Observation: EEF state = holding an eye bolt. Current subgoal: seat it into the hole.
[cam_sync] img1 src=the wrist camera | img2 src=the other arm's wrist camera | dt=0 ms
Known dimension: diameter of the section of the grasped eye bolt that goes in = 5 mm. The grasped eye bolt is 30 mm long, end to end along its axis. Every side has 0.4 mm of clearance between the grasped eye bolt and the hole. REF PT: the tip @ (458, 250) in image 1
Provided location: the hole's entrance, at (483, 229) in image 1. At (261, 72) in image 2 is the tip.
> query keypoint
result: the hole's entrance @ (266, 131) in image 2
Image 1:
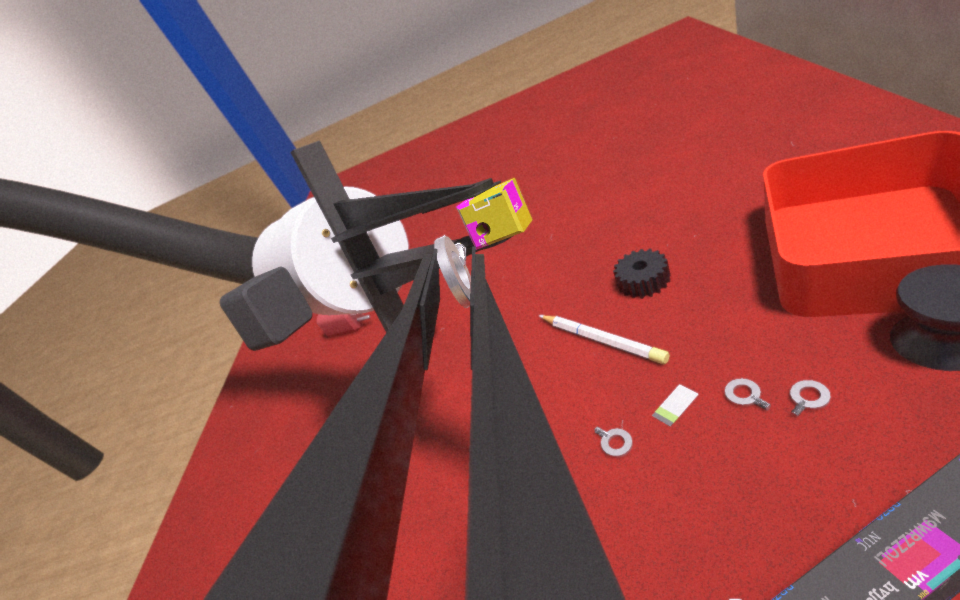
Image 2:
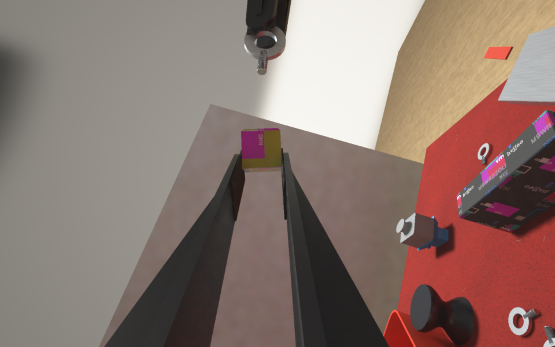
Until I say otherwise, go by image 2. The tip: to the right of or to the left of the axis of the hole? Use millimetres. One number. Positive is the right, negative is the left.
-1.3
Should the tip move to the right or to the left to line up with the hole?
Right
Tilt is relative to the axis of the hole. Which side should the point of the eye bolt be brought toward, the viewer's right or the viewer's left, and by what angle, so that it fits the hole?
The viewer's right, 7°
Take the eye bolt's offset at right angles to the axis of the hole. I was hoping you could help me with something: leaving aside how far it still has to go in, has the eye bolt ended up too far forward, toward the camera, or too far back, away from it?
back
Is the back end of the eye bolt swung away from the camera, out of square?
Yes
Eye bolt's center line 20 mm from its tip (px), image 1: (456, 272)
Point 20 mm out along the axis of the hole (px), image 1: (467, 245)
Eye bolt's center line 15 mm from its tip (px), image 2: (264, 48)
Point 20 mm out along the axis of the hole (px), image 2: (264, 91)
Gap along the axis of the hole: 30.5 mm
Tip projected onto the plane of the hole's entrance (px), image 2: (263, 131)
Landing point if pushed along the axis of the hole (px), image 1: (484, 225)
